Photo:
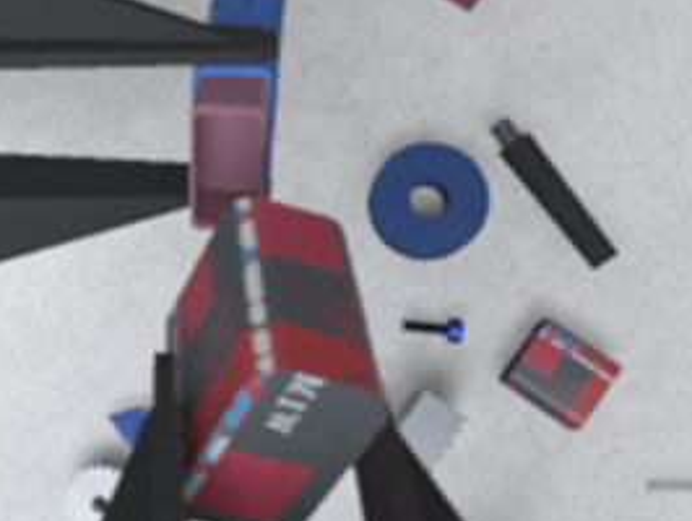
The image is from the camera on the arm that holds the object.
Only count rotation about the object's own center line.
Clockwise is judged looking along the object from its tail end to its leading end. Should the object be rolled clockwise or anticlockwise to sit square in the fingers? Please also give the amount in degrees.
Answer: anticlockwise, 20°
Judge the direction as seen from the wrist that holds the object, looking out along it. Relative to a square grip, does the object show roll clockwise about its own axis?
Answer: yes
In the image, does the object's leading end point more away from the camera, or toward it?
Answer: away
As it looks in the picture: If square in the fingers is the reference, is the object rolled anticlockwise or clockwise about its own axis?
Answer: clockwise
